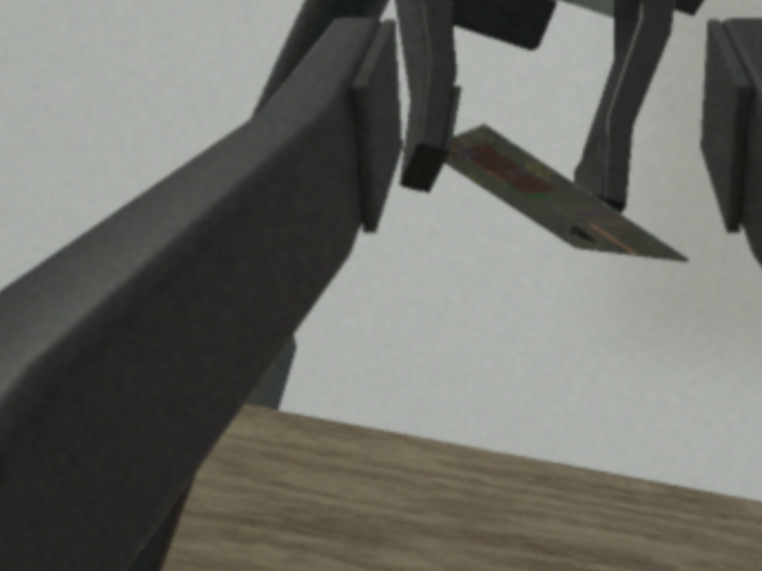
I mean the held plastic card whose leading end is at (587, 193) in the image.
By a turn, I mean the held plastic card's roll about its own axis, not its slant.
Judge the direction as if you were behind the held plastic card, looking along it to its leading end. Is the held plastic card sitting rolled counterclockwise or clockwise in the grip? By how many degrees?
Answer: 17° counterclockwise
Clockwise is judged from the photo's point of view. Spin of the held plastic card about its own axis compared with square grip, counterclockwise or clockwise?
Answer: Clockwise
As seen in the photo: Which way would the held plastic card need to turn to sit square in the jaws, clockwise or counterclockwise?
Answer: Counterclockwise
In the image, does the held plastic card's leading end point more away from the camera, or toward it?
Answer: Toward
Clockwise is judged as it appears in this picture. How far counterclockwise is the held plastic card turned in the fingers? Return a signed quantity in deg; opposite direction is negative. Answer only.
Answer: -17
